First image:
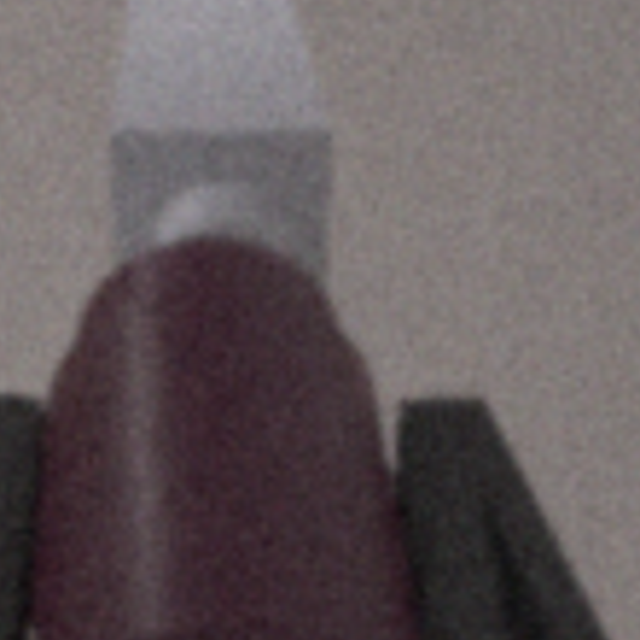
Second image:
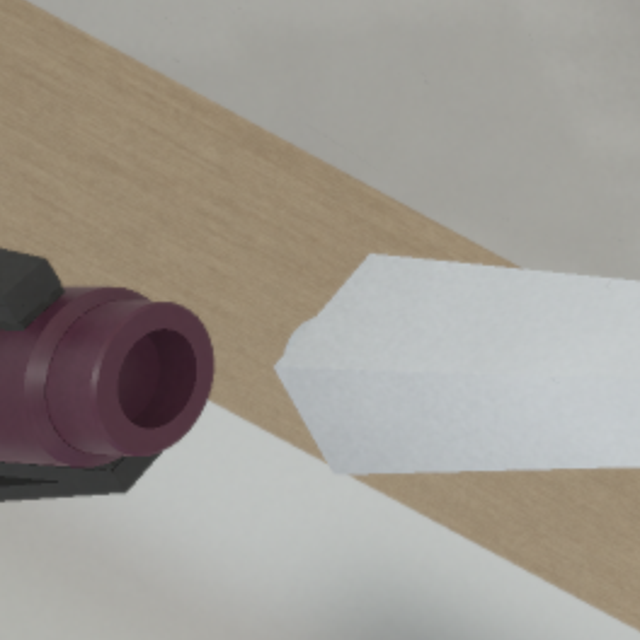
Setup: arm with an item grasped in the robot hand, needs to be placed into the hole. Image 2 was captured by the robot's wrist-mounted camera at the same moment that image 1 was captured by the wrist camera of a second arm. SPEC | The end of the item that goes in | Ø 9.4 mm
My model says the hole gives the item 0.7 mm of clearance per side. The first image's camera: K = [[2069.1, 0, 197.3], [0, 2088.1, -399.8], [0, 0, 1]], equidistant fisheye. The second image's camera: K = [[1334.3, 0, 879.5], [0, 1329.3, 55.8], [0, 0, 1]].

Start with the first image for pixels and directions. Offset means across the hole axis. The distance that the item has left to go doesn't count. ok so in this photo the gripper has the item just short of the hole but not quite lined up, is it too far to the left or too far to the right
too far to the right
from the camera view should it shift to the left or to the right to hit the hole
to the left
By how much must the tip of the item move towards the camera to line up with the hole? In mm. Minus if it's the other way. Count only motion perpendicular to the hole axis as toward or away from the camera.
5.3
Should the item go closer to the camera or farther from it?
Closer
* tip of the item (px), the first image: (223, 277)
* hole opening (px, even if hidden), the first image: (207, 346)
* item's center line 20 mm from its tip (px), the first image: (214, 138)
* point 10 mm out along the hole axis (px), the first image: (203, 260)
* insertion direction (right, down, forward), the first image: [0.03, 0.25, -0.97]
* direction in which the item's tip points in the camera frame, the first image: [0.03, 0.25, -0.97]
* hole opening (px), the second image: (158, 378)
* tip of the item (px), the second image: (311, 360)
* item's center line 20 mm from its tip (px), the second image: (468, 366)
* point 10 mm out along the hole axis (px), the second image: (232, 381)
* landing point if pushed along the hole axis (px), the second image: (196, 355)
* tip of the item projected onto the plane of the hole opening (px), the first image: (233, 412)
